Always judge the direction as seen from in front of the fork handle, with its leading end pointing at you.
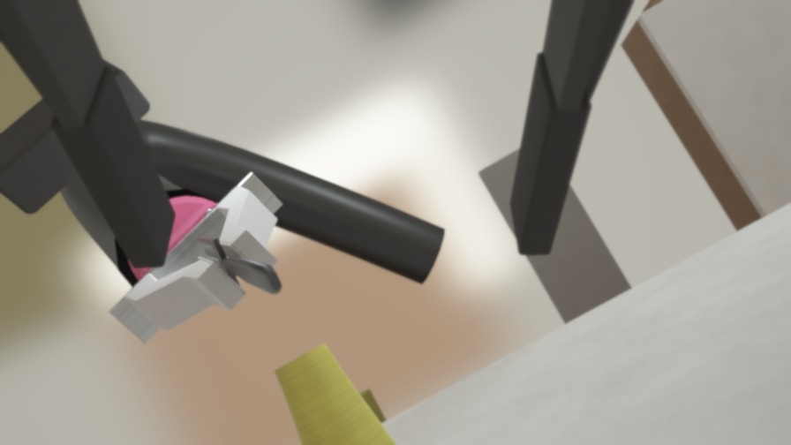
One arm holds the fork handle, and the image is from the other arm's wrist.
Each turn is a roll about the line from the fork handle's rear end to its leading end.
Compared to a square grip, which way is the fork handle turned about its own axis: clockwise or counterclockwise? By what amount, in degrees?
clockwise, 20.6°
